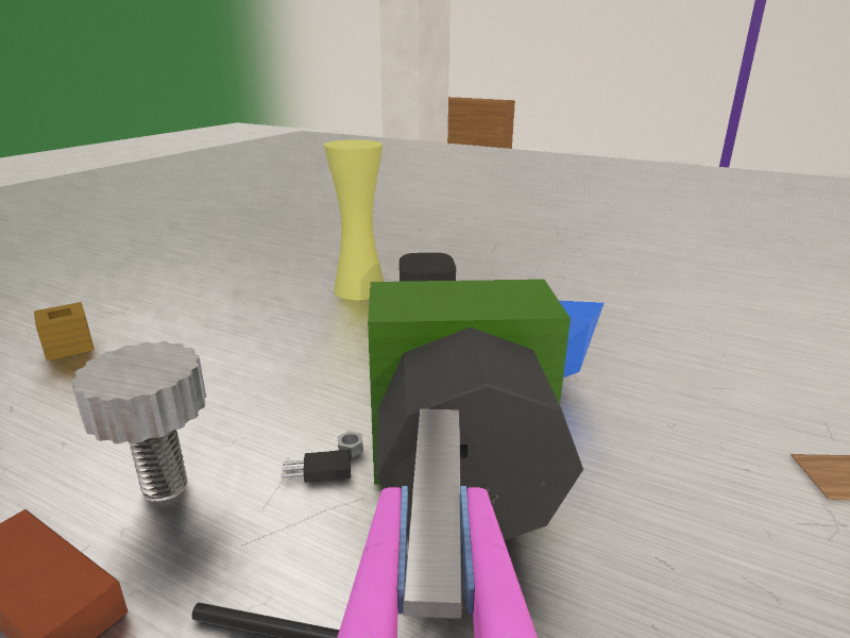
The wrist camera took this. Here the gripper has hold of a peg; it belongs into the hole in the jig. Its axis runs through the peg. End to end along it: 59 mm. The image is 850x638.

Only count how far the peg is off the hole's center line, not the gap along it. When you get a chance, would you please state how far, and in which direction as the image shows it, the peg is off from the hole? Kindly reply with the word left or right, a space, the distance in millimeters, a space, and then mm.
left 1 mm
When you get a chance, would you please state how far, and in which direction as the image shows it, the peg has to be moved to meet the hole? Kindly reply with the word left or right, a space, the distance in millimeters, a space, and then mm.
right 1 mm
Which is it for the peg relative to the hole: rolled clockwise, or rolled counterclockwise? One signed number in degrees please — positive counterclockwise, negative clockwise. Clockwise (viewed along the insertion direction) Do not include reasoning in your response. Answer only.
0
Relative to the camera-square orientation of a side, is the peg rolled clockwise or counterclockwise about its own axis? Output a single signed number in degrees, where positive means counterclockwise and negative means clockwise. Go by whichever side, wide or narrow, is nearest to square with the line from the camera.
1
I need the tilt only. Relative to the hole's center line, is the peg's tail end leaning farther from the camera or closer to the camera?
Farther
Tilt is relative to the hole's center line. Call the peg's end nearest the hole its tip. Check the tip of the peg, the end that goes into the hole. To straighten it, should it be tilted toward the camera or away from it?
Away from it
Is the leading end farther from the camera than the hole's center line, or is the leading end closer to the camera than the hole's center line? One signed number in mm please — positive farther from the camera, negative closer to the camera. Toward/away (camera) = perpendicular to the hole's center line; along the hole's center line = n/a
-14
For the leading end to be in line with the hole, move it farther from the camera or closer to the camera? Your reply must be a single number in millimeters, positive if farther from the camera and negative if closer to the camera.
14
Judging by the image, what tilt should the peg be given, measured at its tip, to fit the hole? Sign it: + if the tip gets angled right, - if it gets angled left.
-6°
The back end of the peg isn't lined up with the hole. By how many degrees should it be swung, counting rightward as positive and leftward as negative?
+6°
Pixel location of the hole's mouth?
(448, 451)
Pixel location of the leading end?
(439, 415)
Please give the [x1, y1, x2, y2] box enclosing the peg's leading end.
[419, 408, 459, 422]
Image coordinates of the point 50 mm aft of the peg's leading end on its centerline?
(433, 570)
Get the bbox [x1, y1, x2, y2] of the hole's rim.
[428, 444, 468, 459]
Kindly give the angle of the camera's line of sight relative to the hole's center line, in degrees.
38°
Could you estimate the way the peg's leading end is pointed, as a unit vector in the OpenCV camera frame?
[0.05, -0.46, 0.89]
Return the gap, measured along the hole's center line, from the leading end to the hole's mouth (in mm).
2 mm
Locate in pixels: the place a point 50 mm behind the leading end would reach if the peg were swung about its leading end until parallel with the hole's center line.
(460, 562)
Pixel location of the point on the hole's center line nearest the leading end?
(449, 456)
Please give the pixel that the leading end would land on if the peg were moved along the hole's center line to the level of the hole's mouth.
(439, 411)
